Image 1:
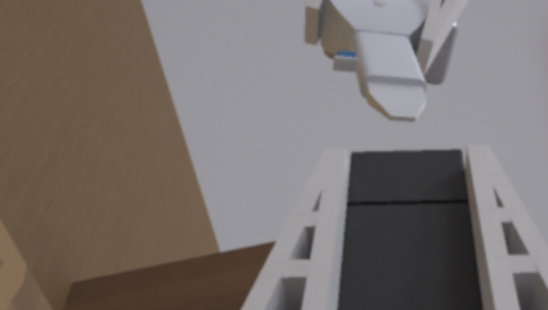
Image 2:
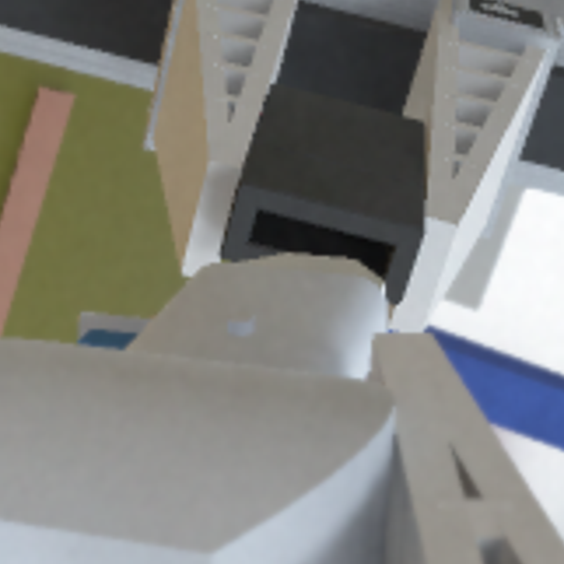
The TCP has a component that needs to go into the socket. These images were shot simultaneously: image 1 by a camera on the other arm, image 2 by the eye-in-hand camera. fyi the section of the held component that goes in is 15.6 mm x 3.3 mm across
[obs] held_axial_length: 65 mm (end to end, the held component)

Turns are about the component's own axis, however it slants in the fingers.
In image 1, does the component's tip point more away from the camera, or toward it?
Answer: toward
